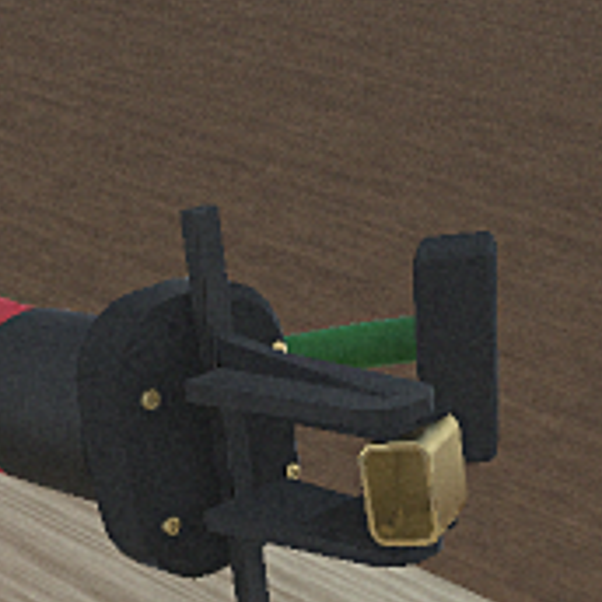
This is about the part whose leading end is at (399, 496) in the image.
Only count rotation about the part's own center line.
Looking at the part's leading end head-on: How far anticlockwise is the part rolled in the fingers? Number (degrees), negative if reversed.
+4
